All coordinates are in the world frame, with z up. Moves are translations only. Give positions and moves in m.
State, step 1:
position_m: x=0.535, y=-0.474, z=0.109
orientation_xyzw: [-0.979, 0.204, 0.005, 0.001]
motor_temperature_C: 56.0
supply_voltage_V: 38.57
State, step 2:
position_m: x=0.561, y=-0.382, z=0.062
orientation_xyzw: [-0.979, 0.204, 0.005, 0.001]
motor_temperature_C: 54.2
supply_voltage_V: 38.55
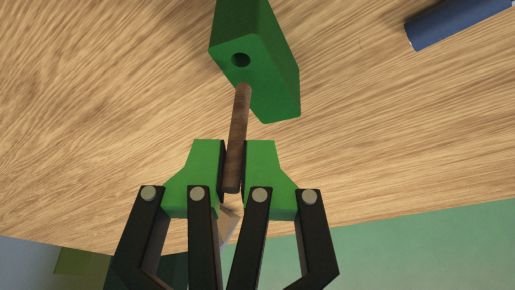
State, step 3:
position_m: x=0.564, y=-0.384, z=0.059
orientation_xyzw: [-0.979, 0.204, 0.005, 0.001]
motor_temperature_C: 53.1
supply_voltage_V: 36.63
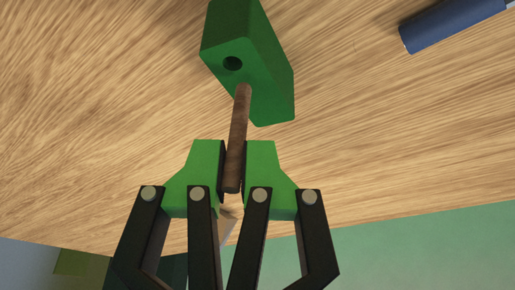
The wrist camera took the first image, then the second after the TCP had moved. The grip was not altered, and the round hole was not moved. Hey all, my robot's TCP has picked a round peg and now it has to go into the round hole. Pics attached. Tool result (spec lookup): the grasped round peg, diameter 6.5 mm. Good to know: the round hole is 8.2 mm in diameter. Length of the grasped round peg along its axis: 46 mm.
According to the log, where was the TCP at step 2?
x=0.561, y=-0.382, z=0.062
